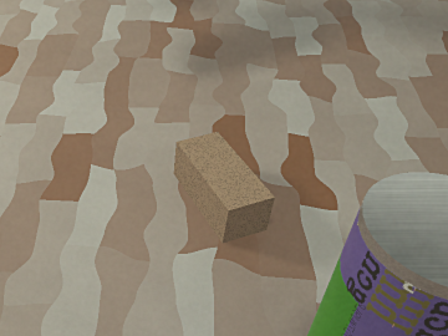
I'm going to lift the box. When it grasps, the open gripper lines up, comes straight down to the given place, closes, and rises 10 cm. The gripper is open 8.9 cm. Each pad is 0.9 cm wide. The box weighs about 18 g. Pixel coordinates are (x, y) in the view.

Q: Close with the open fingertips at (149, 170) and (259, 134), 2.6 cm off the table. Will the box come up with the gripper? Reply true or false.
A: true
